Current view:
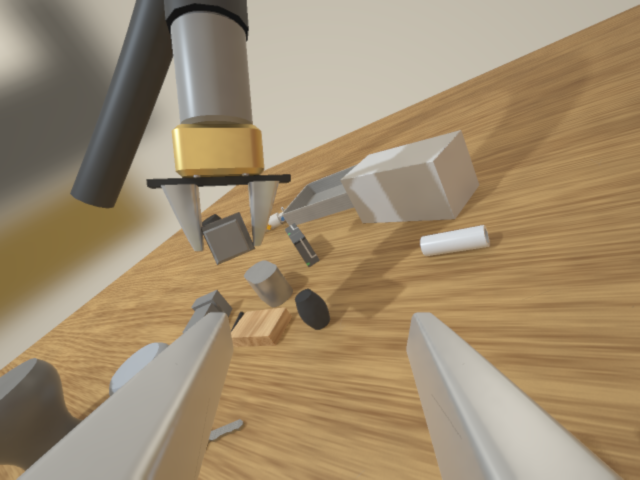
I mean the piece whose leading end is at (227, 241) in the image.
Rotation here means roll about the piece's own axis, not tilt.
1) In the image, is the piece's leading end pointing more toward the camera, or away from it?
Toward

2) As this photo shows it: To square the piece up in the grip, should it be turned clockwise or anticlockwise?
Clockwise

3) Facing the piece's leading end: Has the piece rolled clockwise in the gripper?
No
